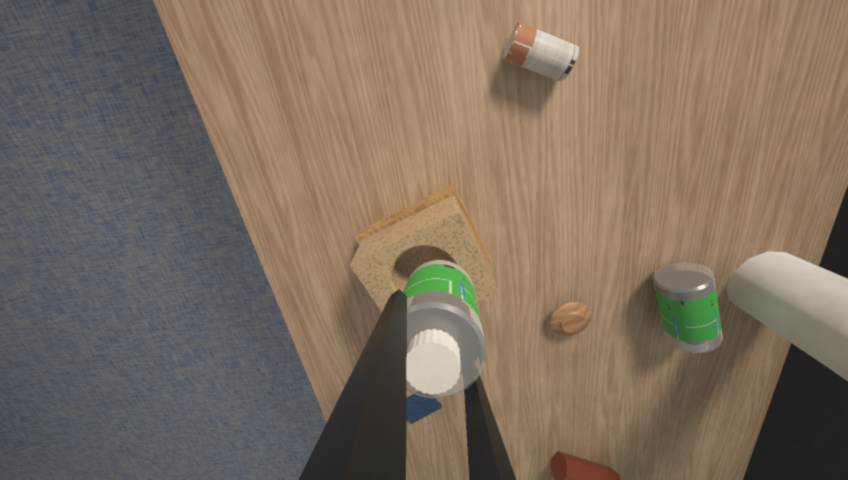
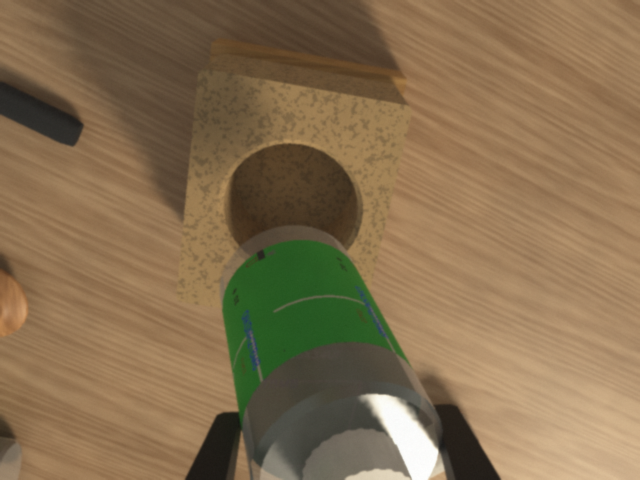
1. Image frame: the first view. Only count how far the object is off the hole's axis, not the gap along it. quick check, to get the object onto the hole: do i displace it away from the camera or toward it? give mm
away from the camera, 8 mm
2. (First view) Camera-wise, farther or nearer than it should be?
Nearer
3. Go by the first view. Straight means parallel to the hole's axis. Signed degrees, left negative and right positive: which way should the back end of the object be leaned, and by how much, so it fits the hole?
+4°
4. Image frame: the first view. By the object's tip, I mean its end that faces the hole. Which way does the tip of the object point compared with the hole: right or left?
Right
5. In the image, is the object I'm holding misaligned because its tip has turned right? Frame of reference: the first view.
Yes
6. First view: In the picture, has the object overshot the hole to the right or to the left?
It has overshot to the right.
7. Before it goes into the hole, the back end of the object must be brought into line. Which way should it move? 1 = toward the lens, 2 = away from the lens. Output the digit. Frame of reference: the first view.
2
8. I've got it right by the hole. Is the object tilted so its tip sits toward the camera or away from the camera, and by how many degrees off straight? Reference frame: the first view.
Tip away from the camera, 13°
